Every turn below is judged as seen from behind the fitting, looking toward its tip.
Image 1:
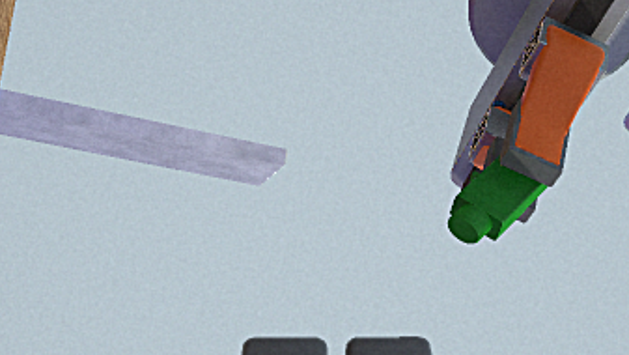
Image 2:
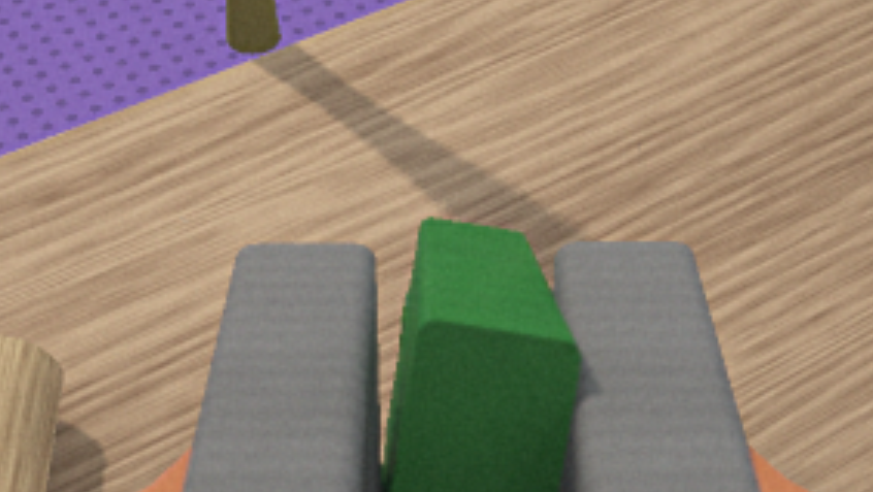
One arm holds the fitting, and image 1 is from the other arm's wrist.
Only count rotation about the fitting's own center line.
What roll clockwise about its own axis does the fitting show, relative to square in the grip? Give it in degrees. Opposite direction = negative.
+10
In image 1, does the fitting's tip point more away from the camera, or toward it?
Toward
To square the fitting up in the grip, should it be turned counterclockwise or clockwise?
Counterclockwise
